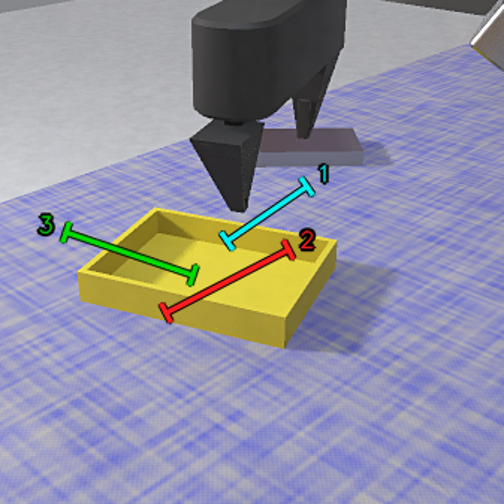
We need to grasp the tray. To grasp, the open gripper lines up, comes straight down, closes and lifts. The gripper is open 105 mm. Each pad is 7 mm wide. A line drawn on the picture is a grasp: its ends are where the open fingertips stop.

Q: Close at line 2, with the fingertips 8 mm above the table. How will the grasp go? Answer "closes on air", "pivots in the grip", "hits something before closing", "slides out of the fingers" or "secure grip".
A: hits something before closing
